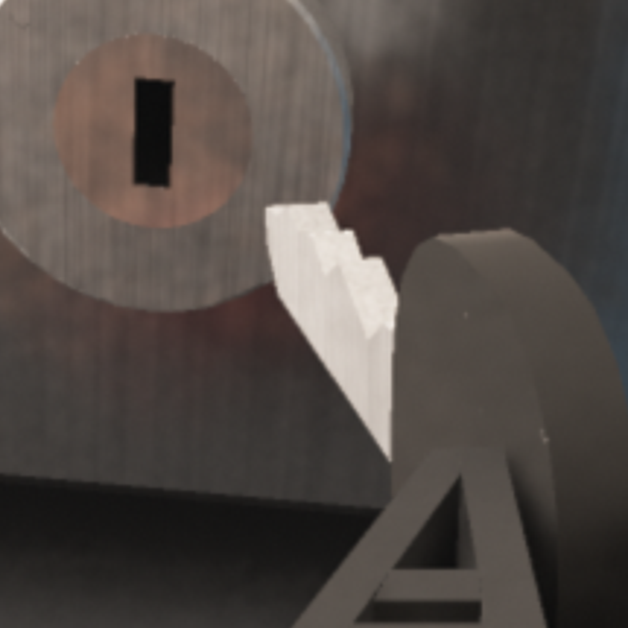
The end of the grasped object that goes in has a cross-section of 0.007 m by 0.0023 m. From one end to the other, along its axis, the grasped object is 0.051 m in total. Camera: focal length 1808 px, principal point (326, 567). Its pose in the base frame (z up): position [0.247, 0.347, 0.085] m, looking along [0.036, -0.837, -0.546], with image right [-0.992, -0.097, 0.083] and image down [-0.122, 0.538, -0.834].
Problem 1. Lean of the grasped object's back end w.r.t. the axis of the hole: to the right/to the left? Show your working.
Tip at (284, 222)
30 mm back along its center line: (430, 415)
If it were straight, that would be at (247, 466)
The difference has a component of 162.9 px to the right
At about 21.09 px/mm, that's 162.9 / 21.09 = 7.7 mm
Its back end leans asin(7.7 / 30) = 15° that way, so its tip points to the left
Answer: Right
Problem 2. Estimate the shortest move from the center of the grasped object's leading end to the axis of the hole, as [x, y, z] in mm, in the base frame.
[9.2, 0.5, 1.4]
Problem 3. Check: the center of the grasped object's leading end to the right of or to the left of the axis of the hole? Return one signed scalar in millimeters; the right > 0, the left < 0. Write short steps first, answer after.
Tip at (284, 222), hole at (153, 133)
Gap along the axis ≈ 9.3 mm
Pushed straight in, it lands at (293, 168)
Its miss has a component of 144.1 px to the right
Scale that way ≈ 15.43 px/mm
Offset = 144.1 / 15.43 = 9.3 mm
Answer: 9.3
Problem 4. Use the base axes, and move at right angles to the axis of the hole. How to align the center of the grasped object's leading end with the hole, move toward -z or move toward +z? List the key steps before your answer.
Move to the right ≈ -9.3 mm, along [-0.98, -0.06, -0.18]
Move away from the viewer ≈ 0.2 mm, along [0.18, 0.01, -0.98]
z: -9.3 × -0.18 + 0.2 × -0.98 = 1.5 mm
Answer: +z
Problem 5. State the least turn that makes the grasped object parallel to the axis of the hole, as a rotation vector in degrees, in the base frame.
[-6, 0, -16]
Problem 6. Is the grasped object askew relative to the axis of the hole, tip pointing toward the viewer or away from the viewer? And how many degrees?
Away, 9 degrees
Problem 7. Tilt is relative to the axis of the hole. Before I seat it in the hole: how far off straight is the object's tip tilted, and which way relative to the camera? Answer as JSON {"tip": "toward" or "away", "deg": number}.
{"tip": "away", "deg": 9}
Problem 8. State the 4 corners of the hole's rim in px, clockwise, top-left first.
(135, 76), (174, 80), (170, 188), (132, 184)
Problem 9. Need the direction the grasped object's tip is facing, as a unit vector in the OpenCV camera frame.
[-0.25, -0.46, 0.85]
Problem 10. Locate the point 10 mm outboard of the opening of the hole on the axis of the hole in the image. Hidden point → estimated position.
(133, 190)
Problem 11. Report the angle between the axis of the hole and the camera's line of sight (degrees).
21 degrees
